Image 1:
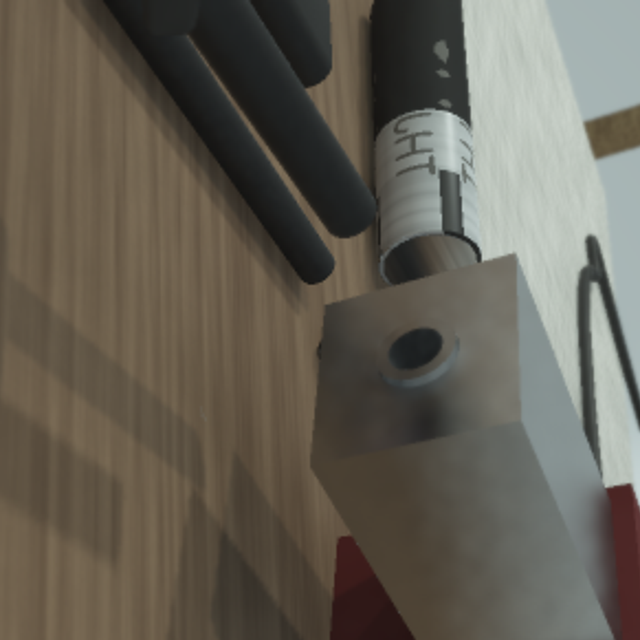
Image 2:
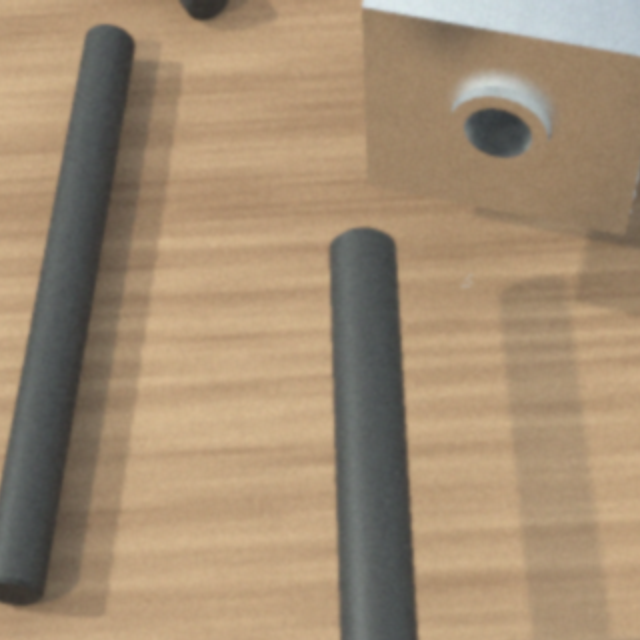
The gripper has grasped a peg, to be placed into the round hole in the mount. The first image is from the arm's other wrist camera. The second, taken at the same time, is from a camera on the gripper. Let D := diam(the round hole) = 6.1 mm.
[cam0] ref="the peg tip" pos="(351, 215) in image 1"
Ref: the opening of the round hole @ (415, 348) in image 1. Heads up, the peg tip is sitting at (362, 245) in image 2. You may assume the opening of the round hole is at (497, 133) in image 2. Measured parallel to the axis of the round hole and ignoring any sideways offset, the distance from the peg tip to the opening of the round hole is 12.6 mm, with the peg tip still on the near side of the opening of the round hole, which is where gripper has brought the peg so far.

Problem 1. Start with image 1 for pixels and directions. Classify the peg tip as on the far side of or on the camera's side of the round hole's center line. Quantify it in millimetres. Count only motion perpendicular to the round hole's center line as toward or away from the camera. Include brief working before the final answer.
Image 1: tip at (351, 215), round hole at (415, 348)
Image 2: tip at (362, 245), round hole at (497, 133)
Let g be the gap along the axis, d the offset away from image 1's camera, and s the offset to the right in image 1
s ≈ 0.0 mm
In image 1 it looks 15.6 mm out along the axis: 0.75 g + 0.66 d = 15.6
In image 2 it looks -8.3 mm across the axis (right is positive): -0.89 d - 0.45 s = -8.3
Solving: g = 12.6 mm, d = 9.3 mm
=> Far side, 9.3 mm
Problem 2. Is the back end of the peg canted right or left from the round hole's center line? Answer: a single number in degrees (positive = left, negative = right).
5
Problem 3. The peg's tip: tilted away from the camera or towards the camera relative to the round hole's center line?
Away
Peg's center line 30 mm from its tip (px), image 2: (375, 557)
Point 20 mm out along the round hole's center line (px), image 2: (442, 315)
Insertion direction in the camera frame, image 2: [0.27, -0.84, 0.46]
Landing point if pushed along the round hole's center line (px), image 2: (399, 137)
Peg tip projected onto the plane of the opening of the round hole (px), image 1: (391, 299)
